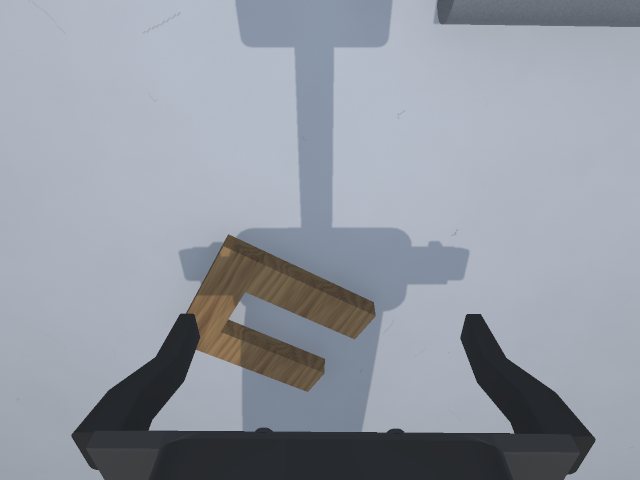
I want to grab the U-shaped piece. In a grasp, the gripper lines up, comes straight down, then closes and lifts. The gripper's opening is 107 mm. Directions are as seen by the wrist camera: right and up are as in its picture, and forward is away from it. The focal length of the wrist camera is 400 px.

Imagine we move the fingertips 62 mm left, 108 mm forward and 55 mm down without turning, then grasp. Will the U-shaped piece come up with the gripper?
No.

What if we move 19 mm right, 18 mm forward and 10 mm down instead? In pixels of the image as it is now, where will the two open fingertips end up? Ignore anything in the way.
[251, 340] and [490, 340]

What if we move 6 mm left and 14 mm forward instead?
[193, 319] and [436, 319]
